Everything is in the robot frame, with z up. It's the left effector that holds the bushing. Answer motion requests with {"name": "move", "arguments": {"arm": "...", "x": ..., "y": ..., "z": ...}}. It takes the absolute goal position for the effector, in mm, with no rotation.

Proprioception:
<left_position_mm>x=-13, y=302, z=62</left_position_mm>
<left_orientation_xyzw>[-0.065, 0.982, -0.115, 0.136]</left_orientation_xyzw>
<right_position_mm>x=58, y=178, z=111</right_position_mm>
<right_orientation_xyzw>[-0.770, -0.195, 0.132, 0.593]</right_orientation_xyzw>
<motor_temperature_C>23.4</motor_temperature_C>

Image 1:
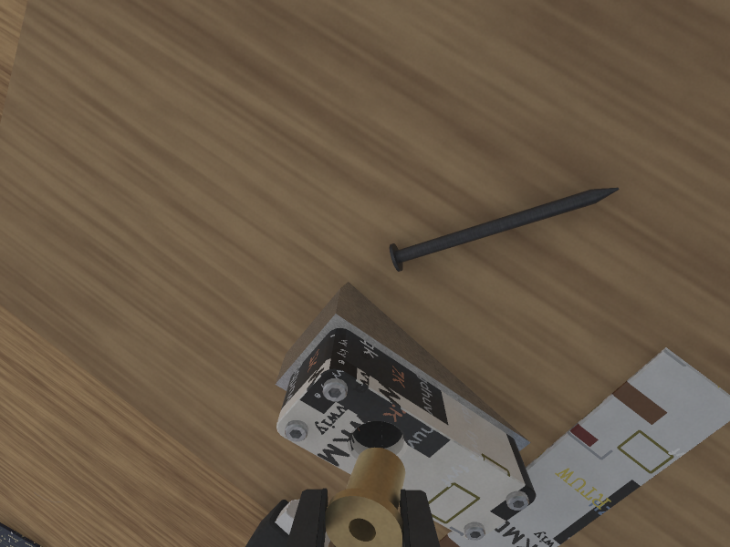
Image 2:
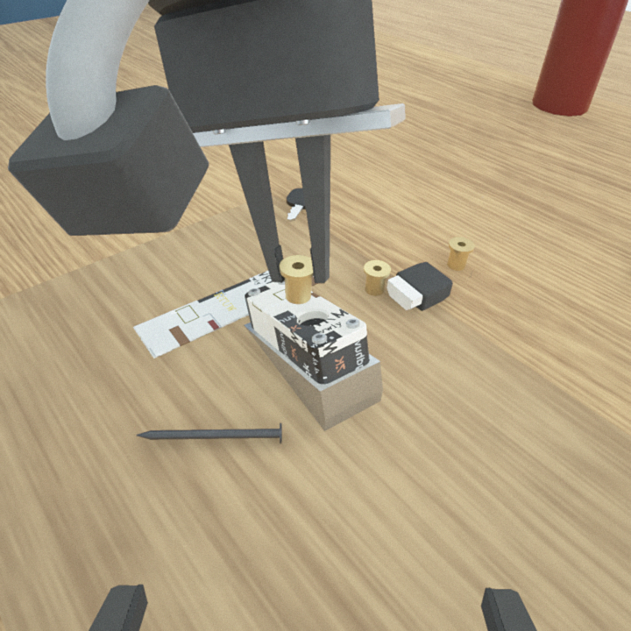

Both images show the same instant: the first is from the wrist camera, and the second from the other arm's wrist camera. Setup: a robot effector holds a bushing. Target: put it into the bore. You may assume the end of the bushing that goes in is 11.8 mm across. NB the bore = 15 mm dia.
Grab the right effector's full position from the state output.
x=58, y=178, z=111
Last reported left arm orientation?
[-0.065, 0.982, -0.115, 0.136]
